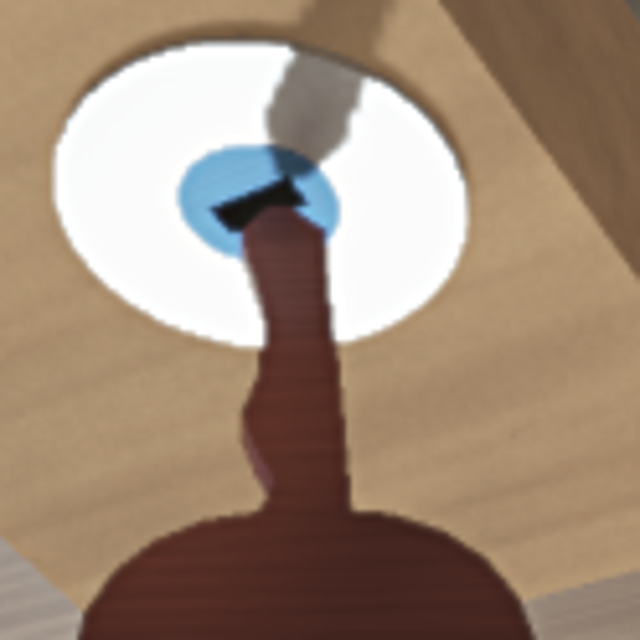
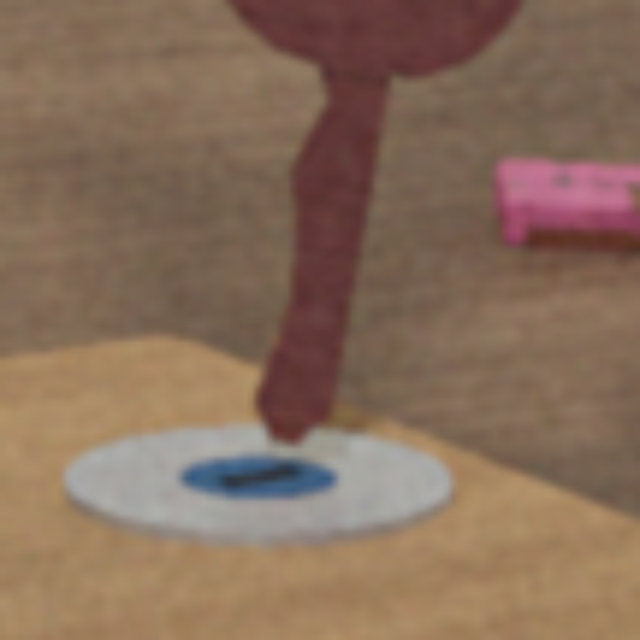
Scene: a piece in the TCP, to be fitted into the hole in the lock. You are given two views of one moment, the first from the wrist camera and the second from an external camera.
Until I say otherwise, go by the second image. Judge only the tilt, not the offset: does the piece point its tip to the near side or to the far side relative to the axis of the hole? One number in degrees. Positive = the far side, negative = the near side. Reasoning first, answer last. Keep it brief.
If it were straight, the piece would be seen about 74° from end-on
It's seen about 81° from end-on
Its back end leans 81 - 74 = 7° to the far side, so its tip points to the near side
Answer: -7
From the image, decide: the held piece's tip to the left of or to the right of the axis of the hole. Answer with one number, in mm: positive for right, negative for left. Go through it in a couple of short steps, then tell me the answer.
Tip at [283, 441], hole at [258, 477]
Gap along the axis ≈ 2.8 mm
Pushed straight in, it lands at [282, 474]
Its miss has a component of 23.6 px right
Scale that way ≈ 12.38 px/mm
Offset = 23.6 / 12.38 = 1.9 mm
Answer: 1.9
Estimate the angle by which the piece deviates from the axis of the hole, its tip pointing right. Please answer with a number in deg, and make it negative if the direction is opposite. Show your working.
Tip at [283, 441]
30 mm back along its center line: [346, 81]
If it were straight, that would be at [288, 81]
The difference has a component of 58.3 px right
At about 12.56 px/mm, that's 58.3 / 12.56 = 4.6 mm
Its back end leans asin(4.6 / 30) = 9° that way, so its tip points left
Answer: -9
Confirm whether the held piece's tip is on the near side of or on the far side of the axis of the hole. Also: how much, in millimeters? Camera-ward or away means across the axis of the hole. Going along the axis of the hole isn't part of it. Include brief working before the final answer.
The second image: tip at [283, 441], hole at [258, 477]
The first image: tip at [279, 221], hole at [258, 205]
Let g be the gap along the axis, d the offset away from the second image's camera, and s the offset to the right in the second image
s ≈ 1.9 mm
In the second image it looks 3.0 mm out along the axis: 0.96 g + 0.28 d = 3.0
In the first image it looks 0.9 mm out along the axis: 0.7 g - 0.71 d - 0.1 s = 0.9
Solving: g = 2.8 mm, d = 1.2 mm
Answer: 1.2 mm to the far side
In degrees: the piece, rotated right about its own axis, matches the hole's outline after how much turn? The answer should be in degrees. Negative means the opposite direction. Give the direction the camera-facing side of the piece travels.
32
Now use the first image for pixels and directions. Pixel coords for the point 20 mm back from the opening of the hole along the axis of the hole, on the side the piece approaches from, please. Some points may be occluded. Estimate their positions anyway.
[221, 406]
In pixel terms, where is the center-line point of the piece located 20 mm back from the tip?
[289, 408]
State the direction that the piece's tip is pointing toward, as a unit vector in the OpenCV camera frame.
[-0.05, -0.56, 0.83]
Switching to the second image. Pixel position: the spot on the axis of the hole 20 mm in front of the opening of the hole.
[262, 239]
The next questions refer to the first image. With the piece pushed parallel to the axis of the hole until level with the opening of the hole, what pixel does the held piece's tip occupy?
[283, 196]
